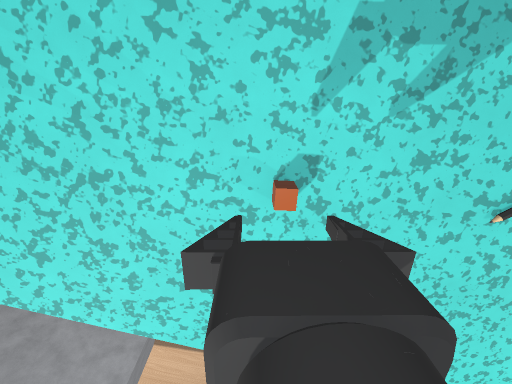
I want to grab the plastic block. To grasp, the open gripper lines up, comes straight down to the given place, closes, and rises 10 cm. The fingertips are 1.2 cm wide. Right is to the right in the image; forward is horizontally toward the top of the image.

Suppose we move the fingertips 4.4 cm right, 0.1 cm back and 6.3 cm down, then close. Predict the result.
A finger hits the plastic block on the way in.
